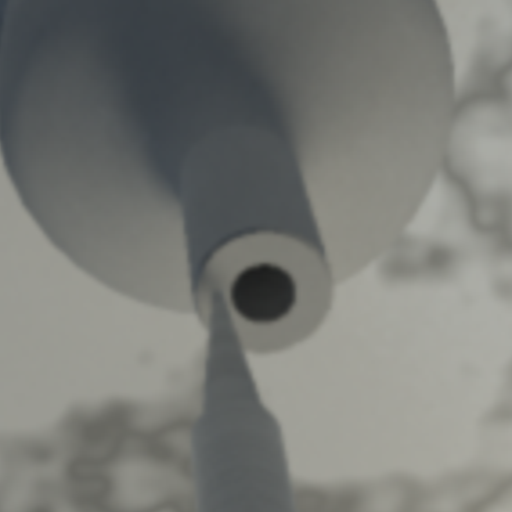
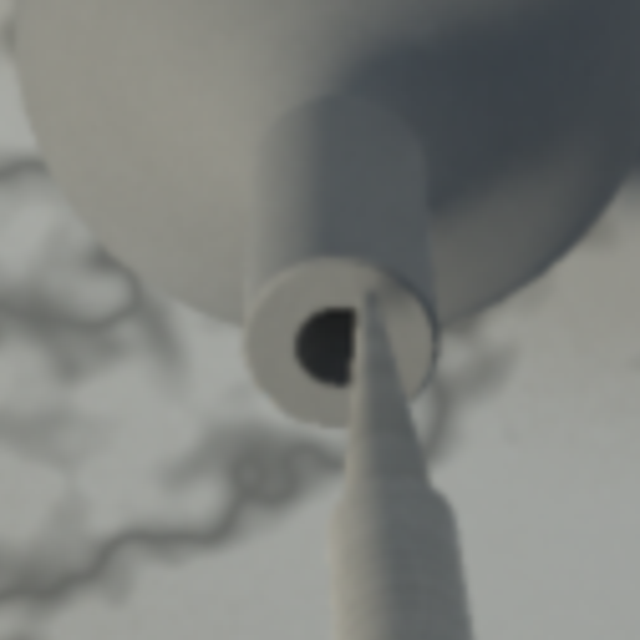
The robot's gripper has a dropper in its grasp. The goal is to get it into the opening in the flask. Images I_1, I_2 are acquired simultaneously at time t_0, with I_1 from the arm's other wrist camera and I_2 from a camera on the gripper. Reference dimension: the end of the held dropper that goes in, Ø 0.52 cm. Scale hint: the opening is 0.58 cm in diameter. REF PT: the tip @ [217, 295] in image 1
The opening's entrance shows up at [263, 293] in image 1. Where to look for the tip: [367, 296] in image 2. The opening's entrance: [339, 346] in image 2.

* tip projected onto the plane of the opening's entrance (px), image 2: [367, 295]

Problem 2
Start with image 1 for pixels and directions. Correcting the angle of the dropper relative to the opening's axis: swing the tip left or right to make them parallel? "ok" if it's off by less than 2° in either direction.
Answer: ok
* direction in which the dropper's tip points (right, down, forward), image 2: [0.01, -0.38, 0.92]
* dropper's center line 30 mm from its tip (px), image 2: [397, 578]
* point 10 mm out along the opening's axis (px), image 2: [340, 430]
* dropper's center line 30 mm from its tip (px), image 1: [240, 470]
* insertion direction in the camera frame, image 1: [0.01, -0.33, 0.94]

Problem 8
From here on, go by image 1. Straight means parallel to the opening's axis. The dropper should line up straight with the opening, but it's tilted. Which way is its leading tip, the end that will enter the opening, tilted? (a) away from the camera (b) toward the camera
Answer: a

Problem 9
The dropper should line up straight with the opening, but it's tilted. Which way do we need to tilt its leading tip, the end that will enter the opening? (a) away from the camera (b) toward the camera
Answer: b
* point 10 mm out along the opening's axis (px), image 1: [274, 347]
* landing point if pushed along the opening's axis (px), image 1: [217, 294]

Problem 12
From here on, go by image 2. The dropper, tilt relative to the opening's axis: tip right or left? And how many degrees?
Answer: left, 2.0°

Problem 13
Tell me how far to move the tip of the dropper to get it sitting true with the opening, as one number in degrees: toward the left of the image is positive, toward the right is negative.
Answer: -2.0°
